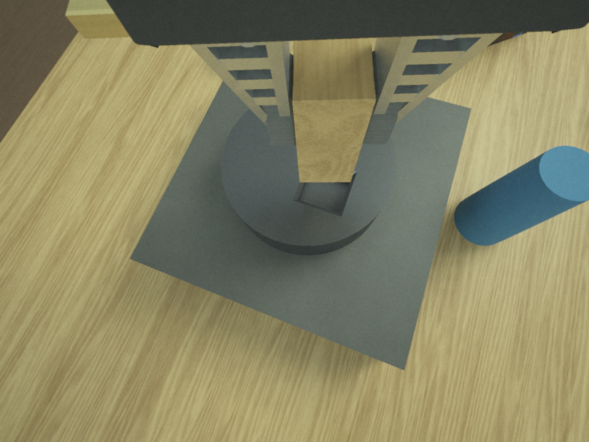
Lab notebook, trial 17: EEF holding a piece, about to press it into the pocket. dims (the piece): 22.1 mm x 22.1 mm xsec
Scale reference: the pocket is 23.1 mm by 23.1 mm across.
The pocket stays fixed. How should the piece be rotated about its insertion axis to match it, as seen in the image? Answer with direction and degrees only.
clockwise 20 degrees

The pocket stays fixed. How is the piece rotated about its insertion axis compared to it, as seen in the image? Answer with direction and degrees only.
counterclockwise 20 degrees

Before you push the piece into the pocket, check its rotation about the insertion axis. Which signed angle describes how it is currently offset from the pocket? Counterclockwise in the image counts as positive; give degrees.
+20°

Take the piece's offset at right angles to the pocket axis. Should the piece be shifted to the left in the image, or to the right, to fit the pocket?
It should be shifted to the right.

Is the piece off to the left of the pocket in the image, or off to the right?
It's off to the left.

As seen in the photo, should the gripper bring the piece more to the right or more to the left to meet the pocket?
It should bring it more to the right.
